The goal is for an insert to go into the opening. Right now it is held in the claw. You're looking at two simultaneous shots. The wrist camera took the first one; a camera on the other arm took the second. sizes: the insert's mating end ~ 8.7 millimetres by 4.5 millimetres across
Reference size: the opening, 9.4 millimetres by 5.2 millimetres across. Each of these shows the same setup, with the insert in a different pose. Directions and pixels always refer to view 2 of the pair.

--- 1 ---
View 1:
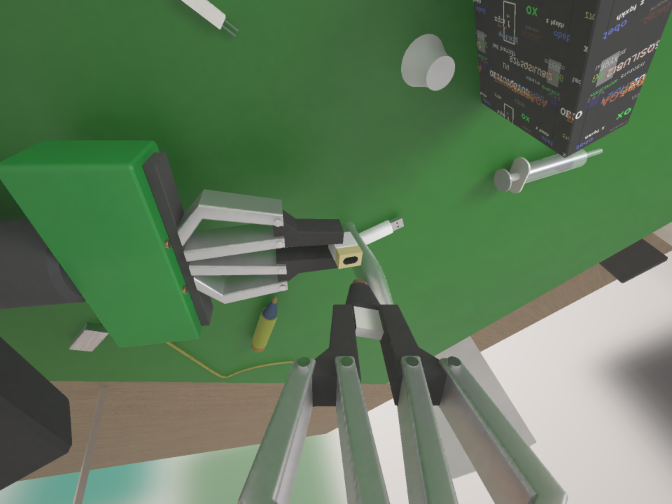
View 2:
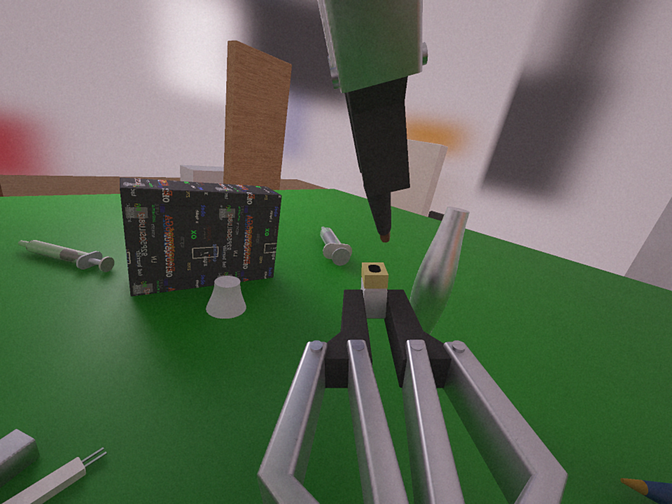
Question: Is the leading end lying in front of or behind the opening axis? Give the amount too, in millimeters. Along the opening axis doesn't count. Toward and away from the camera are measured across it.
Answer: behind, 1.1 mm

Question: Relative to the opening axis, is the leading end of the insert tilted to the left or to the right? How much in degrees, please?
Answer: right, 10°

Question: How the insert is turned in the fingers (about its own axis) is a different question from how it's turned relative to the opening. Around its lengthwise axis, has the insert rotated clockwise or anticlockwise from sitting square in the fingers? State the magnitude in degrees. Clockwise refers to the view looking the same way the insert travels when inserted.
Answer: clockwise, 12°

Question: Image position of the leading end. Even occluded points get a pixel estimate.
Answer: (385, 238)

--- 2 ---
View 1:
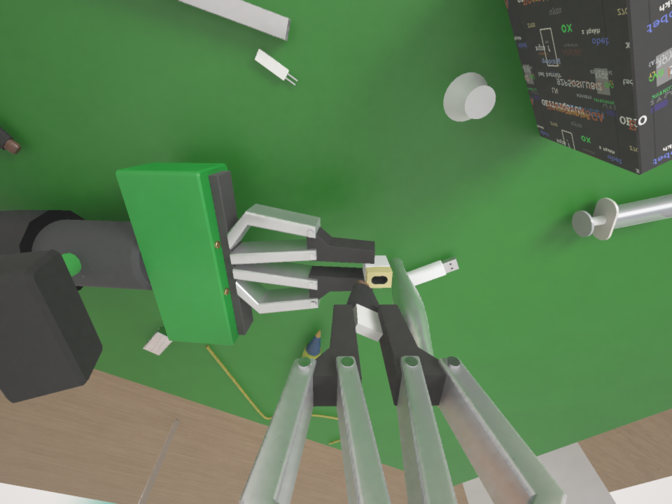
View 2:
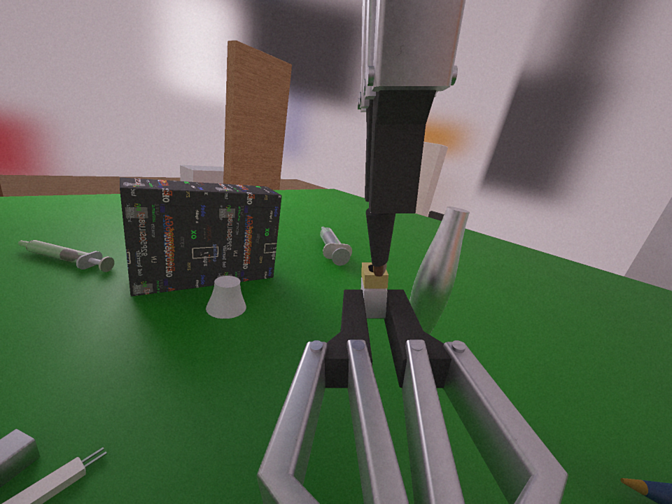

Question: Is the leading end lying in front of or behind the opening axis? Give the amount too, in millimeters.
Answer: in front, 10.1 mm

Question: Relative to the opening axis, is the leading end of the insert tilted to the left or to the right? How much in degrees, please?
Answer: right, 2°

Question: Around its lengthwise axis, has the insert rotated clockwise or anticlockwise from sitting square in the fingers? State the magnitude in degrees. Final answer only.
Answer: clockwise, 25°

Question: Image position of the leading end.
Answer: (379, 273)
